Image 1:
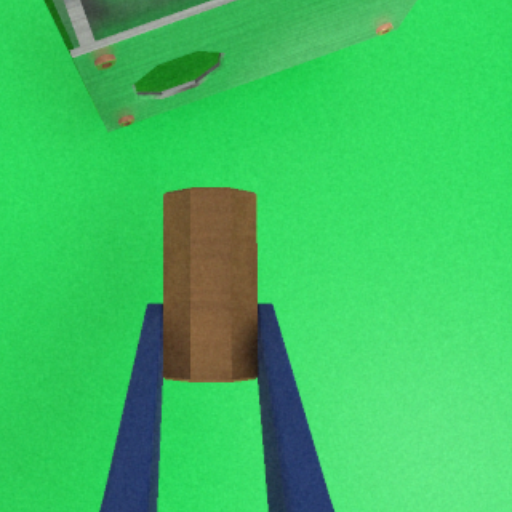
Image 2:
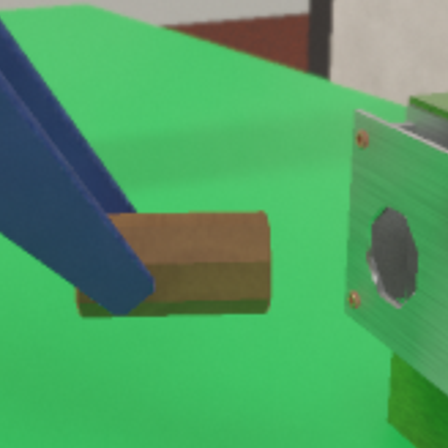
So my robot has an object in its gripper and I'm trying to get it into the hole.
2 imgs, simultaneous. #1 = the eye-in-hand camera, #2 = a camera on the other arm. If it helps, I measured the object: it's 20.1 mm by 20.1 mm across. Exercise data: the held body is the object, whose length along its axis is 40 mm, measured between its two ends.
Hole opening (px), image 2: (391, 256)
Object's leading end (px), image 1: (209, 195)
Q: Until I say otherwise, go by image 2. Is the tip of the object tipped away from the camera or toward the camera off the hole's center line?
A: Toward
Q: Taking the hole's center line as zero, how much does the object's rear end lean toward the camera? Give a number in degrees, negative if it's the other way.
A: -19
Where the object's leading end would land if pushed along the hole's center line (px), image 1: (166, 78)
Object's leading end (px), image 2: (268, 262)
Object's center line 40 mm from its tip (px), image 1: (210, 377)
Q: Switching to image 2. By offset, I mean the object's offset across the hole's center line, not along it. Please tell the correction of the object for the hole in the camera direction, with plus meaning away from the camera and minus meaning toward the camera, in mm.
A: -2.1 mm
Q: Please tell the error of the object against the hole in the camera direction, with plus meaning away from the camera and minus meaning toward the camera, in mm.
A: +2.1 mm
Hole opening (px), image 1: (178, 76)
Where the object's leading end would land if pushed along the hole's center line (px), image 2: (385, 245)
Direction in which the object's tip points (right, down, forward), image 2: [1.00, -0.02, 0.06]
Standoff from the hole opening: 28.4 mm
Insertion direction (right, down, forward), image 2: [0.92, -0.14, 0.38]
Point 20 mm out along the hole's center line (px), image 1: (209, 157)
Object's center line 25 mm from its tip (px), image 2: (149, 264)
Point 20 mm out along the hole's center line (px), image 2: (309, 268)
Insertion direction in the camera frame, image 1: [-0.34, -0.94, 0.09]
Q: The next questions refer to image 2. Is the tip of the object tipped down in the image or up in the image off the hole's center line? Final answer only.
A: Down
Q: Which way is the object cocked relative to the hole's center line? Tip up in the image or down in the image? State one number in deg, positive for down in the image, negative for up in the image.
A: +7
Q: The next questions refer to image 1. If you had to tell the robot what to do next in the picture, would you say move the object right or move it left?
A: I'd say move it right.
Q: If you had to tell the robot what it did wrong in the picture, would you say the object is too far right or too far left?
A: I'd say it's too far left.
